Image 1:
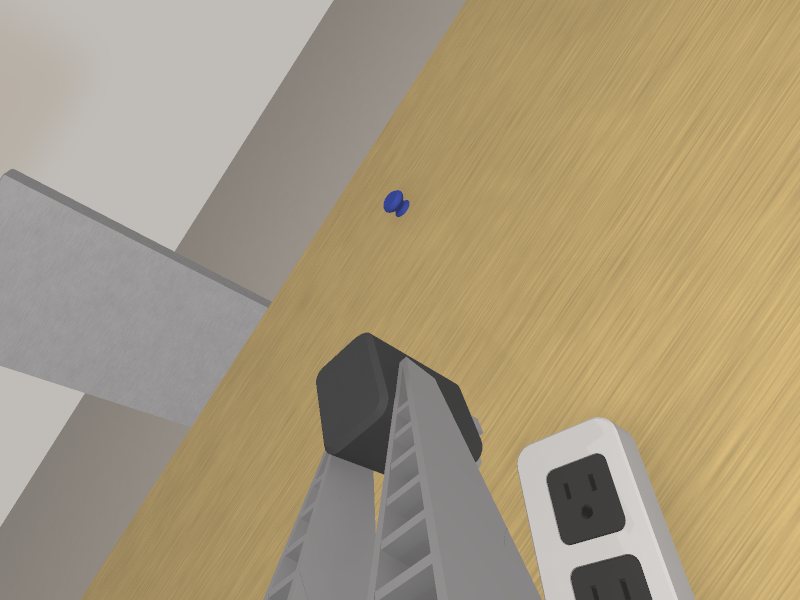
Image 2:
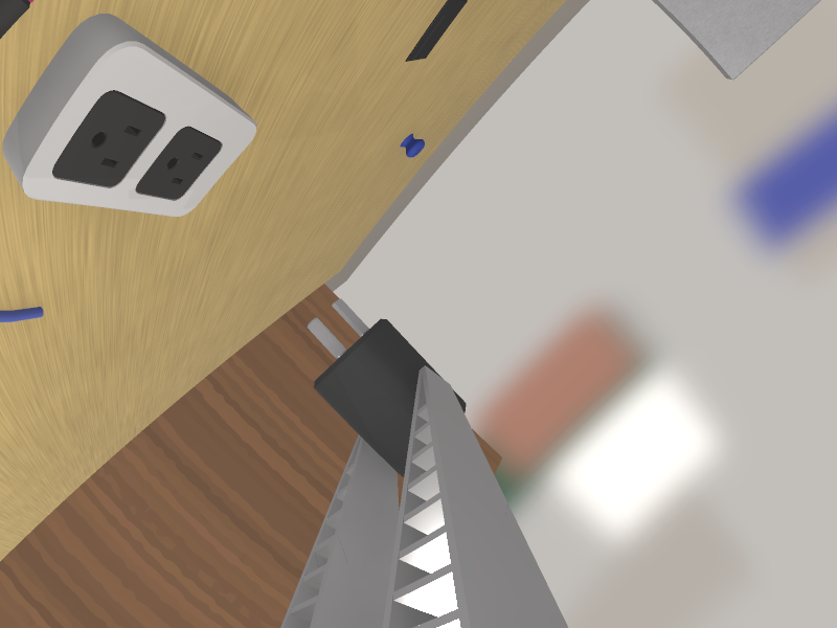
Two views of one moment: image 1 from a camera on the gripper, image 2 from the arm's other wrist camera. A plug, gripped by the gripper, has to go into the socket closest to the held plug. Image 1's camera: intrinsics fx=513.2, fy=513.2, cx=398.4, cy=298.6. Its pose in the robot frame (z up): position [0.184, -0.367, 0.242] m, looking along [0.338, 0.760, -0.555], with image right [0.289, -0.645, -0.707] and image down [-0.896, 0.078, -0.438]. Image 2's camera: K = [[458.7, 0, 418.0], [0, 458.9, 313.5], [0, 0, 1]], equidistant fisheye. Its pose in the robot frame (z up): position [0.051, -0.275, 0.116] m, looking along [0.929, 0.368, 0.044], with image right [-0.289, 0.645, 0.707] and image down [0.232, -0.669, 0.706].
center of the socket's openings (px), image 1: x=582, y=498
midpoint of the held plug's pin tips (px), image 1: x=471, y=448
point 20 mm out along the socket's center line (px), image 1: x=558, y=487
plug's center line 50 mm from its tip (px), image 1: x=370, y=400
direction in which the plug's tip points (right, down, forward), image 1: [0.68, 0.46, 0.57]
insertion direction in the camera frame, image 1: [0.71, 0.44, 0.56]
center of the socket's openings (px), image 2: x=181, y=166
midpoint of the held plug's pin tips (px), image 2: x=318, y=316
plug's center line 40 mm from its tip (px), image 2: x=398, y=401
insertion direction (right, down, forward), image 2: [-0.71, -0.71, -0.04]
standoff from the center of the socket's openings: 79.7 mm
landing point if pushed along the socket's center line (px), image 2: x=179, y=167
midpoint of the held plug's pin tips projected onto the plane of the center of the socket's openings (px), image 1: x=584, y=498
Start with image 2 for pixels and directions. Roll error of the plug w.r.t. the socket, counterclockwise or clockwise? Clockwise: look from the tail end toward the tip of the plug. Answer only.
counterclockwise
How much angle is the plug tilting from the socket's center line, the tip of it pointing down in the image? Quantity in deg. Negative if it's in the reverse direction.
-2
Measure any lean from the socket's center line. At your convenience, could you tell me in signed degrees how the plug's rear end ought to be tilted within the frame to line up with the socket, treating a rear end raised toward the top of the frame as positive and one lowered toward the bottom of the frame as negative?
+2°
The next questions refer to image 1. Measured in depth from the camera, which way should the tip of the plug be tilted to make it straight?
Toward the camera
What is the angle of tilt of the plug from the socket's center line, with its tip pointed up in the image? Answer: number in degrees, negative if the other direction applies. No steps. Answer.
-1
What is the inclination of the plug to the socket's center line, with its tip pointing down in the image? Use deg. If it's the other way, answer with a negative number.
1
